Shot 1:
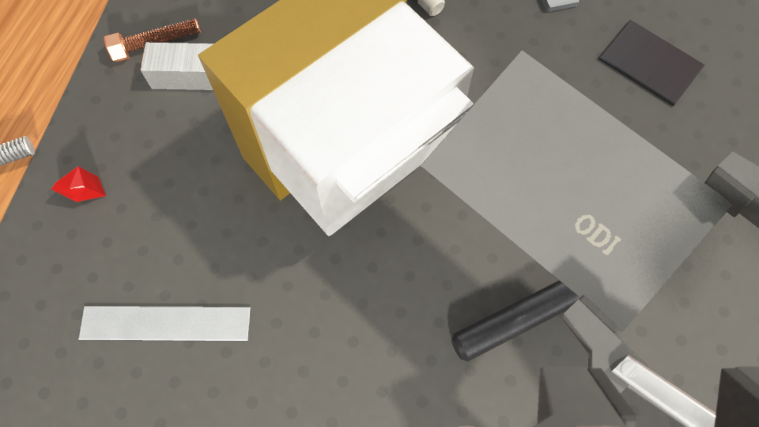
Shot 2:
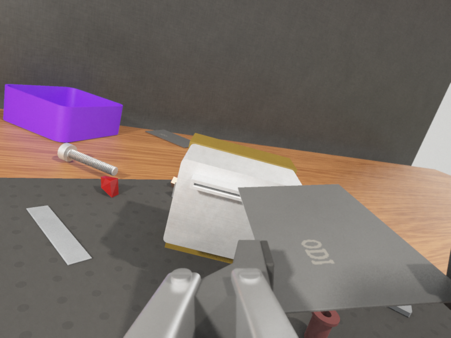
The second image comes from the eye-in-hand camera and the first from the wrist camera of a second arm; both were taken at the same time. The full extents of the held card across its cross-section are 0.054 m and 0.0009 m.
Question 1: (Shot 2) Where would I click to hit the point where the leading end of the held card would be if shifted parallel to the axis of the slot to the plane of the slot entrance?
(287, 183)
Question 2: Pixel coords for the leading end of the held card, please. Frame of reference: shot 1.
(471, 107)
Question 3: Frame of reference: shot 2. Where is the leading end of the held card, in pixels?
(288, 186)
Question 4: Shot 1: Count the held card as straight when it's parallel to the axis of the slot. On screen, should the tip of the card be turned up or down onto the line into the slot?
up
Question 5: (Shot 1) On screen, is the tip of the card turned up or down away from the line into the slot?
down
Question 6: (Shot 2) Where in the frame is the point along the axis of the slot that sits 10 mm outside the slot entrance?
(242, 204)
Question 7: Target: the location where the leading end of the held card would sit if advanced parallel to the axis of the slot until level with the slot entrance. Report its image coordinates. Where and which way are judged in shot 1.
(462, 99)
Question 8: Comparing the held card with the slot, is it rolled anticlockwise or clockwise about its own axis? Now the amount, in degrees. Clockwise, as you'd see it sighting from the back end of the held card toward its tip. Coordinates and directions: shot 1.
15° anticlockwise
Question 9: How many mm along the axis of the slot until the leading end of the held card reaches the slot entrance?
5 mm
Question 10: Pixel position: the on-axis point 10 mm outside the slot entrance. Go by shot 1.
(433, 171)
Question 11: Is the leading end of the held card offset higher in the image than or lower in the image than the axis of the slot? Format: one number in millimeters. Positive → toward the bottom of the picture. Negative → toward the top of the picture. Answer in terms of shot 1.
-25
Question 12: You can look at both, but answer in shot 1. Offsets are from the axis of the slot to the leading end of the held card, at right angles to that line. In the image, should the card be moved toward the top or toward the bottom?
Bottom
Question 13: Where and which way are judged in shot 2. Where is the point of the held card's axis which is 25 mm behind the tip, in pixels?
(304, 206)
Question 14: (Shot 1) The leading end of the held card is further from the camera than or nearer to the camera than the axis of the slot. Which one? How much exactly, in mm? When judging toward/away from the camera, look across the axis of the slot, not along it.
4 mm nearer
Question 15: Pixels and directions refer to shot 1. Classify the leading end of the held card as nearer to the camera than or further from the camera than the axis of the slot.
Nearer
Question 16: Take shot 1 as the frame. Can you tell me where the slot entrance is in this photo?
(415, 152)
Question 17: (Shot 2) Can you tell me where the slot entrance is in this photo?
(242, 196)
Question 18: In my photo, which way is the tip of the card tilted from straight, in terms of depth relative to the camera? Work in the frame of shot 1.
Toward the camera
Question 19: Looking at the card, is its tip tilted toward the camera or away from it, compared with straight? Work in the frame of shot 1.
toward
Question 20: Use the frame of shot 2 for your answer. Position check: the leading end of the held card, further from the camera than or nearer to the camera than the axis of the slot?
Nearer
